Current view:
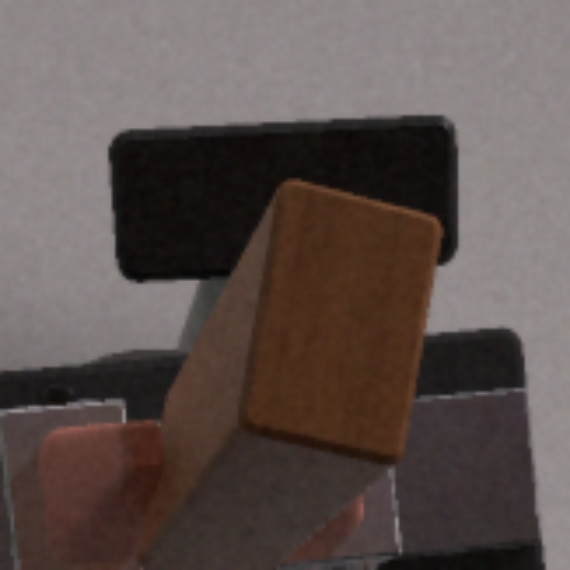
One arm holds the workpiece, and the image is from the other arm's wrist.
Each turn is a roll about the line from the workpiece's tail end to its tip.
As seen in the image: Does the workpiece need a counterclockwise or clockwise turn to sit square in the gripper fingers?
counterclockwise
